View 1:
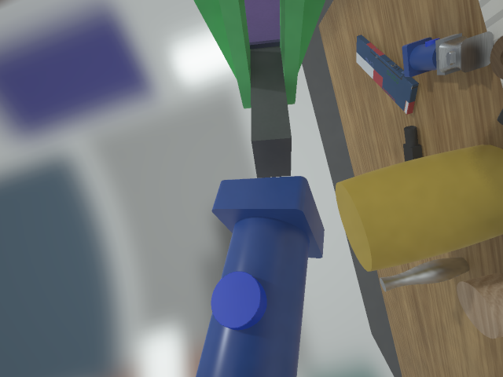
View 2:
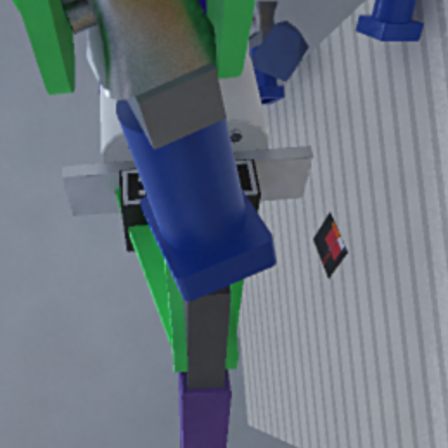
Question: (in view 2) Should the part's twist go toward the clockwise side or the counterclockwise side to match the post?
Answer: clockwise
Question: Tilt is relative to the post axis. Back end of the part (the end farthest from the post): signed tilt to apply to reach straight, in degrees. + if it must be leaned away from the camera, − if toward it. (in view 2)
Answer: 2.3°
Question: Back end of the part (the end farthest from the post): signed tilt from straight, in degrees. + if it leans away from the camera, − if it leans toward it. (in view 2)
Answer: -2.3°
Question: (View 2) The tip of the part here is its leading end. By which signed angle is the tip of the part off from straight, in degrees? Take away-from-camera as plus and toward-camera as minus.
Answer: +2.3°
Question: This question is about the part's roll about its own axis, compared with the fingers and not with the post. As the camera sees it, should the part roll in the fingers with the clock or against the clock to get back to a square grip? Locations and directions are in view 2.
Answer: with the clock
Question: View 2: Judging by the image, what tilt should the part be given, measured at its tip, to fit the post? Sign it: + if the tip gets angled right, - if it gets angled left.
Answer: -11.9°
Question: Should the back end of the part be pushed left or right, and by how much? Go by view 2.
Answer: Right, 11.9°
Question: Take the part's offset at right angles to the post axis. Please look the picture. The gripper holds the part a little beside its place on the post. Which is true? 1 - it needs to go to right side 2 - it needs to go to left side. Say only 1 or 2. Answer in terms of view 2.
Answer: 2
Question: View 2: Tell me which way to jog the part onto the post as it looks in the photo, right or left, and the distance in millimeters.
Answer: Left, 1 millimeter
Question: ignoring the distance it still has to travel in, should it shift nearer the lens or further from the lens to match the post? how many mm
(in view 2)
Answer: further from the lens, 4 mm
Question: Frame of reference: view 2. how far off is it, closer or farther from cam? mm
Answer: closer, 4 mm
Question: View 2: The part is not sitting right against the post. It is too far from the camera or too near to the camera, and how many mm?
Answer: Too near to the camera, by 4 mm.
